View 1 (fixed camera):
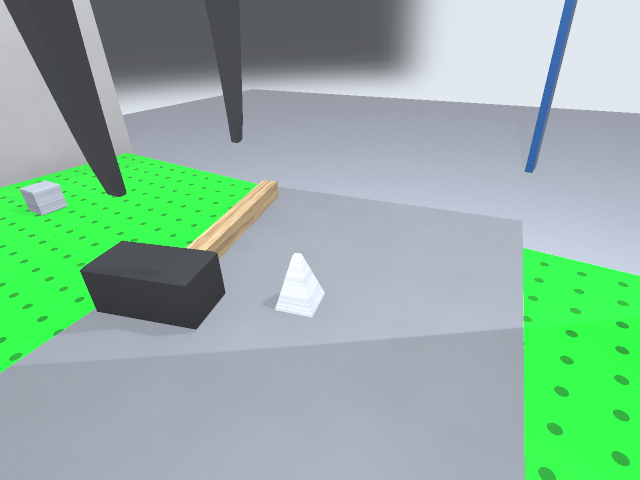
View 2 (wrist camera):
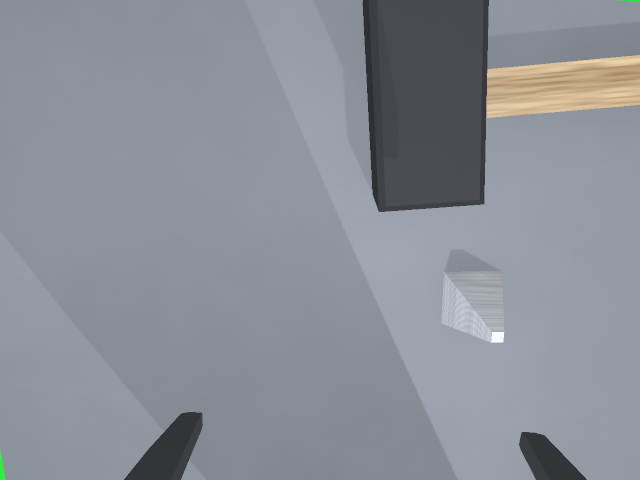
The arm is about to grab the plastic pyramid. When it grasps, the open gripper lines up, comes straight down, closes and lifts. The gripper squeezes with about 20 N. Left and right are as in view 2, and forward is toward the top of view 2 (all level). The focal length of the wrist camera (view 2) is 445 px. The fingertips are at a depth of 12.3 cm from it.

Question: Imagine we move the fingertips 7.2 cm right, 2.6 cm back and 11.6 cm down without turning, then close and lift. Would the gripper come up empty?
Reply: No
